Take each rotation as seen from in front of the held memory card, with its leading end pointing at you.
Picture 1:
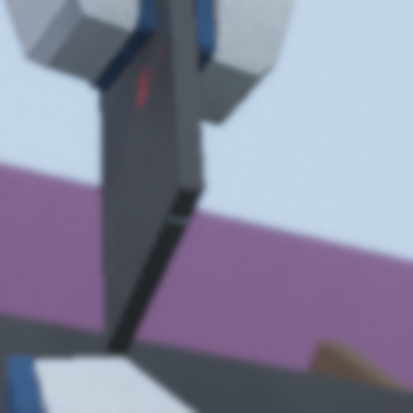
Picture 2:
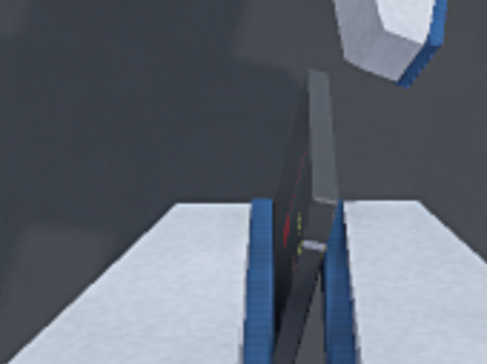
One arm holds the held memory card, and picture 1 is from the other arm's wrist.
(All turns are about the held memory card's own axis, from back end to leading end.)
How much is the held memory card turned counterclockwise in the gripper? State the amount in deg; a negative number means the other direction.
14.1
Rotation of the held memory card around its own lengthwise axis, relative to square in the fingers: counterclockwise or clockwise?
counterclockwise
